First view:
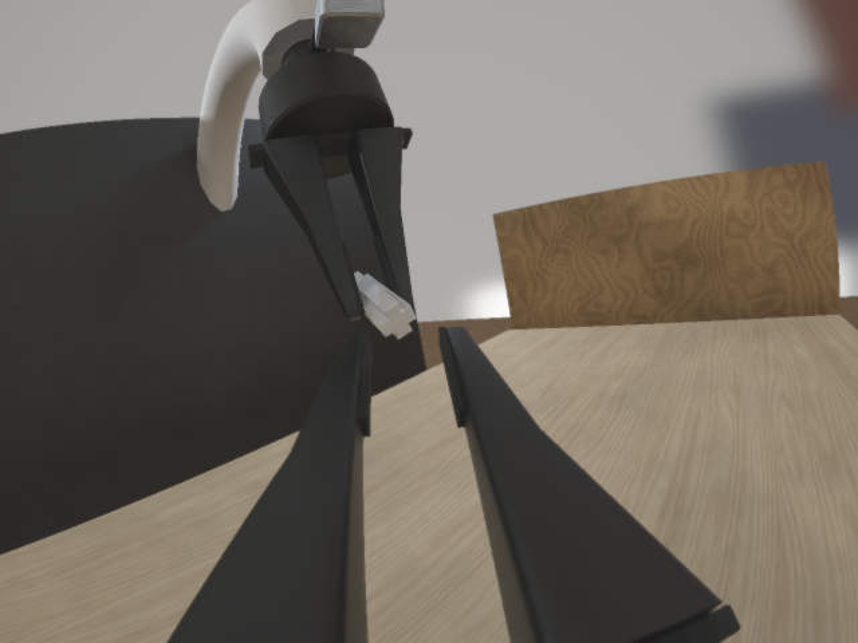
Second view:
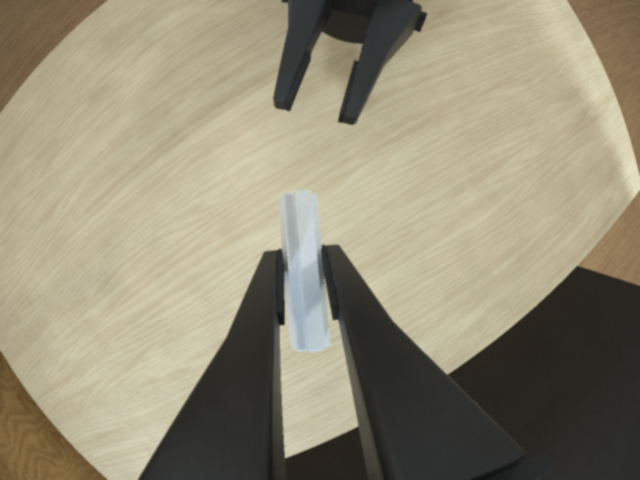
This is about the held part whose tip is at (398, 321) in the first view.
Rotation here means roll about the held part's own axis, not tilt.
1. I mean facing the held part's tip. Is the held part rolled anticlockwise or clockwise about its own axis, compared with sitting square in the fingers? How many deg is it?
Anticlockwise, 20°
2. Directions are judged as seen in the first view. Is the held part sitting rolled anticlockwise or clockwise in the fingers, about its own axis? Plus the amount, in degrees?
Anticlockwise, 20°
